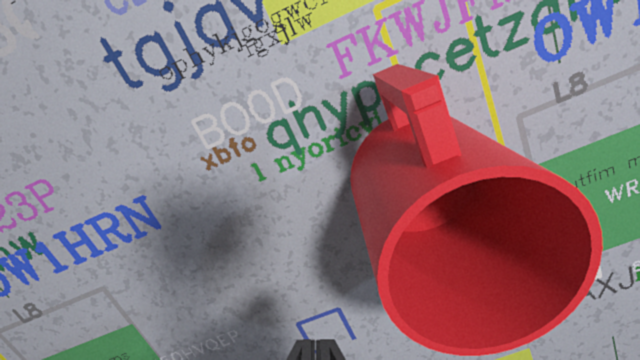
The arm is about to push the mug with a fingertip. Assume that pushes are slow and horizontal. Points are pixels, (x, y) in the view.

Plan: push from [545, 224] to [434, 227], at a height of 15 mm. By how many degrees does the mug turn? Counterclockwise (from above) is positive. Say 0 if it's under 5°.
-34
